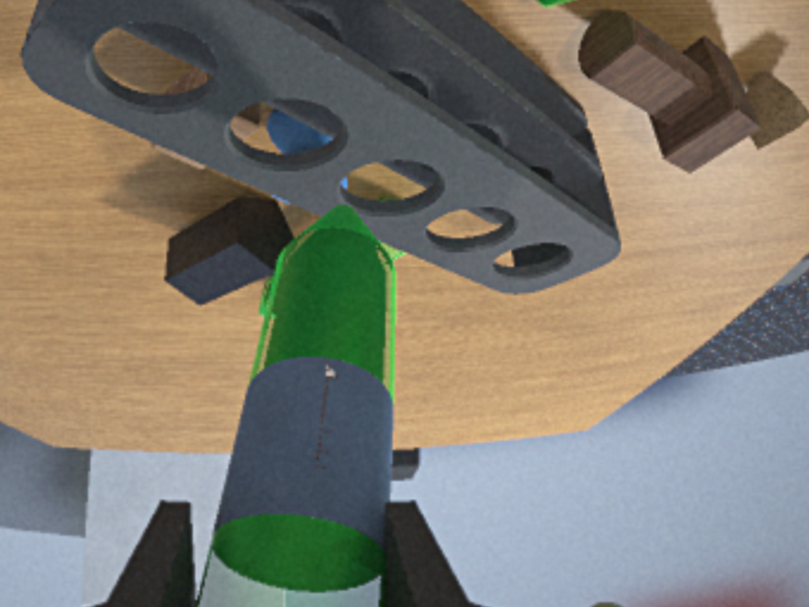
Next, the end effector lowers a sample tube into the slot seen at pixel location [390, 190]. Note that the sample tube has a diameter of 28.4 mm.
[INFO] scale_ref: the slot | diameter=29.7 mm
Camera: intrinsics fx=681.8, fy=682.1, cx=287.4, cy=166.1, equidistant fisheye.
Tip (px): (342, 215)
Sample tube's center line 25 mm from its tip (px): (335, 275)
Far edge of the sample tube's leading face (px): (343, 226)
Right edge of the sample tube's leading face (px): (356, 215)
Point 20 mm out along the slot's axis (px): (396, 252)
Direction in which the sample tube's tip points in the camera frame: [0.13, -0.51, 0.85]
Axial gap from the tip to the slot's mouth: 13.7 mm
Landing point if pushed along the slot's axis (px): (340, 171)
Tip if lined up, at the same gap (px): (394, 232)
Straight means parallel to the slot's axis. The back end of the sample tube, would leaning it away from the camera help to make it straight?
Yes
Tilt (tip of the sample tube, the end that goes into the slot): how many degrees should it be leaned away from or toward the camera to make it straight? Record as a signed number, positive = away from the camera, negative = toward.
-26.9°
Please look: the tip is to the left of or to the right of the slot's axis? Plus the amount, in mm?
13.8 mm left
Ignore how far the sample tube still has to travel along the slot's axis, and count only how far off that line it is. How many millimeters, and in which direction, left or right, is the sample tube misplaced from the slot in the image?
13.8 mm, left
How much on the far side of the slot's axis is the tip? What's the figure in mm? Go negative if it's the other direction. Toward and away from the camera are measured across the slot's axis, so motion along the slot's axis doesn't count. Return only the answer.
-12.0
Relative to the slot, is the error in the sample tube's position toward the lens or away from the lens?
Toward the lens
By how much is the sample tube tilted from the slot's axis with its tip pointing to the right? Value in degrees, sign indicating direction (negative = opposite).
+4.1
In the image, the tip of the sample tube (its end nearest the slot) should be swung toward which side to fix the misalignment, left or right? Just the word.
left
